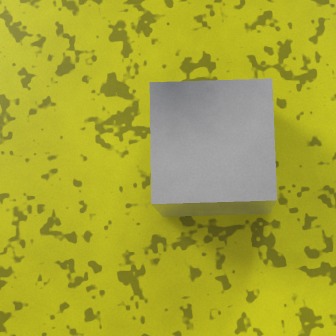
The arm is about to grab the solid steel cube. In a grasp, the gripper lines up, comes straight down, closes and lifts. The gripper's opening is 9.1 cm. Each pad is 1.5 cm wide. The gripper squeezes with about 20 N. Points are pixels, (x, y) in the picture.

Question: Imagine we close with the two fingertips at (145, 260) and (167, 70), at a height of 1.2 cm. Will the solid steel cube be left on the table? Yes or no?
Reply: Yes
